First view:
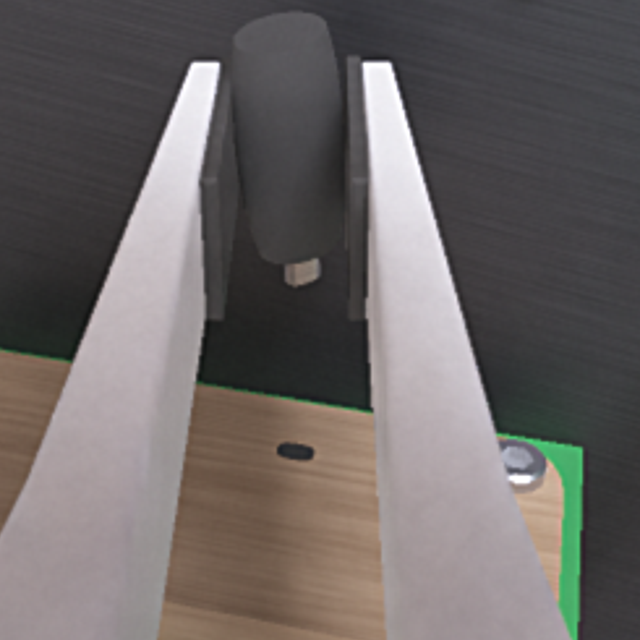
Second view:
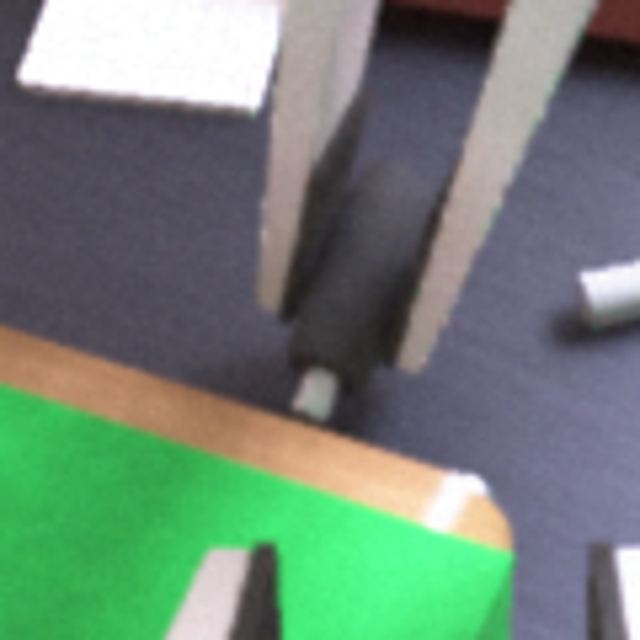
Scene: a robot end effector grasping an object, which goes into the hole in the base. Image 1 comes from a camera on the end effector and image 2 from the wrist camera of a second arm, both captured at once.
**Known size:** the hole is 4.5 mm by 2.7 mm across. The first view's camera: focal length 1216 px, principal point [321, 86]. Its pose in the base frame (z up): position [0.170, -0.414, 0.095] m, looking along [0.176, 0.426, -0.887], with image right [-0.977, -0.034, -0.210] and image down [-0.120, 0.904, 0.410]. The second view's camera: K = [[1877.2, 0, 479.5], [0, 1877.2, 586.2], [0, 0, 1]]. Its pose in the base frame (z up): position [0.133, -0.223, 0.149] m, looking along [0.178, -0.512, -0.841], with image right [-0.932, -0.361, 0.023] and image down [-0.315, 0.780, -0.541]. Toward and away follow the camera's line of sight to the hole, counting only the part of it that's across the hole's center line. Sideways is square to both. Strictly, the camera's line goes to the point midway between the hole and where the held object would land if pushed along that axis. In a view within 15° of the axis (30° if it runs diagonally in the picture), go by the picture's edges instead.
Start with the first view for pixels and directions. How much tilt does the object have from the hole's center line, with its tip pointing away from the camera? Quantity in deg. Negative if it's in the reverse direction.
10
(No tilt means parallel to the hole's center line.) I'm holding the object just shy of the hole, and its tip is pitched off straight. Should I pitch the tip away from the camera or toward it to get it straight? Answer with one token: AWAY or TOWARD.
TOWARD
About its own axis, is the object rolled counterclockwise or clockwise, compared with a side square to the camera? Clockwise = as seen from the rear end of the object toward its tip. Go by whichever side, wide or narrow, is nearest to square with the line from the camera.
Counterclockwise
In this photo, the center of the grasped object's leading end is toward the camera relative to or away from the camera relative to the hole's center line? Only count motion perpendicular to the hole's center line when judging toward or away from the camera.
Away
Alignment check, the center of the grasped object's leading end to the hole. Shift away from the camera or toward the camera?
Toward
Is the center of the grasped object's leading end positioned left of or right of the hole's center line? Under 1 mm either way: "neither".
neither
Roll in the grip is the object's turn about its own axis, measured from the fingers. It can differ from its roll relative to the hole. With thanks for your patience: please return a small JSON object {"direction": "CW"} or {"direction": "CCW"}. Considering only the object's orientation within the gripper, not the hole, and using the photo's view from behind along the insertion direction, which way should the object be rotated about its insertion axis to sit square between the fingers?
{"direction": "CW"}
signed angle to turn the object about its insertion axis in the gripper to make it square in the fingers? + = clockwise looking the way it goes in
+23°
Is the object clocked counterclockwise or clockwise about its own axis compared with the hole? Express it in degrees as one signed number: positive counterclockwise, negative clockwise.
35
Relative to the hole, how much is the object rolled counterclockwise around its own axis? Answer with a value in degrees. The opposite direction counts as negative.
35
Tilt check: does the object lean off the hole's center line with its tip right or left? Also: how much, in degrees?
Right, 5°
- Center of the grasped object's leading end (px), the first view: [303, 276]
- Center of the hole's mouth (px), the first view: [295, 451]
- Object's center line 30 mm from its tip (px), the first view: [281, 50]
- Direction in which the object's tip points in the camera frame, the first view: [0.06, 0.82, 0.57]
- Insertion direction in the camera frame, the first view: [-0.03, 0.90, 0.43]
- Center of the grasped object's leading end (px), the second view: [308, 416]
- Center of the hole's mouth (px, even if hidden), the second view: [230, 538]
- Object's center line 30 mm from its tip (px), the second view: [395, 197]
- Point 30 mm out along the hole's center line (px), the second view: [346, 331]
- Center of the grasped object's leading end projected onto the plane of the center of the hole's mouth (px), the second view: [227, 561]
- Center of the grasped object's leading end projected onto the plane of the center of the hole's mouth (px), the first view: [298, 423]
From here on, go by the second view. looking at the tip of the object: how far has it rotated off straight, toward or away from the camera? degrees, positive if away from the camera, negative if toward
+9°
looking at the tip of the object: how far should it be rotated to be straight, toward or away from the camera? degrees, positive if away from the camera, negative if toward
-9°
